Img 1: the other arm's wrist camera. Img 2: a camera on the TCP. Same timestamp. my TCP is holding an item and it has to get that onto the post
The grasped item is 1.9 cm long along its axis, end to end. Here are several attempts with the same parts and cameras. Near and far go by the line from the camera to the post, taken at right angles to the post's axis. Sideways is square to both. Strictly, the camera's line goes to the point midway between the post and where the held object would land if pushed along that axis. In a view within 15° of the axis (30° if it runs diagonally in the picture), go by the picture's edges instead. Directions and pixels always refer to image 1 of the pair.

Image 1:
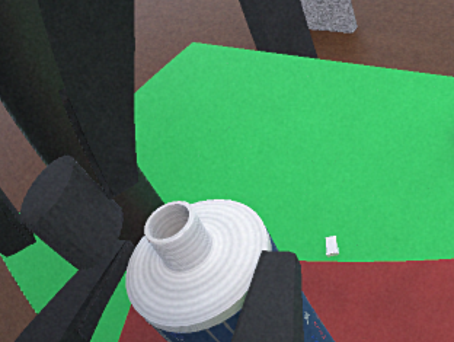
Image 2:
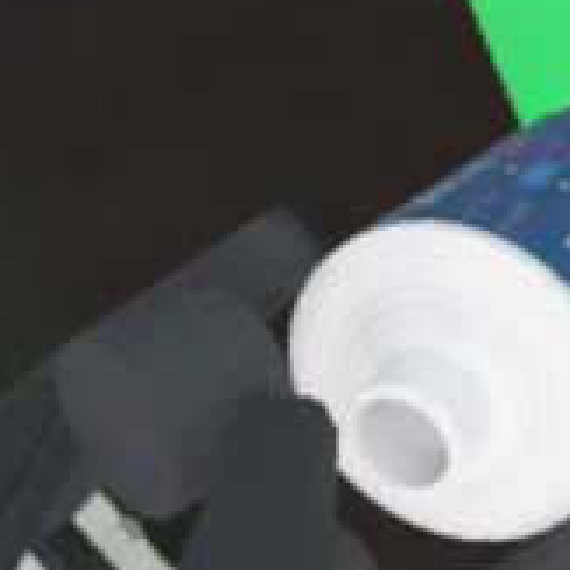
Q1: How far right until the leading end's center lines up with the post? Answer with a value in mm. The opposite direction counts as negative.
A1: 19.1
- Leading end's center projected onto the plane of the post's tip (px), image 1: (101, 242)

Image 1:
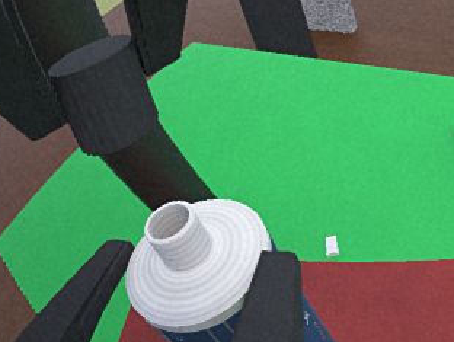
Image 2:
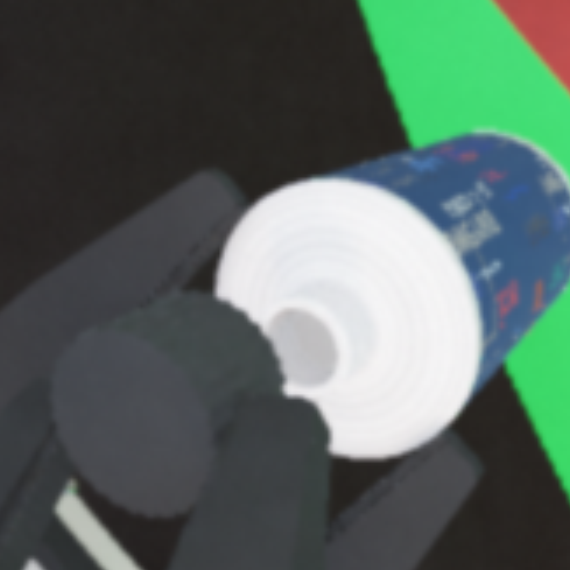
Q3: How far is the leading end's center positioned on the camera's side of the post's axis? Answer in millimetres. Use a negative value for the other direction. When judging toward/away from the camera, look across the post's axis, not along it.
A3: -4.1
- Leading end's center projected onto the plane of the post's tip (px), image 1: (165, 211)
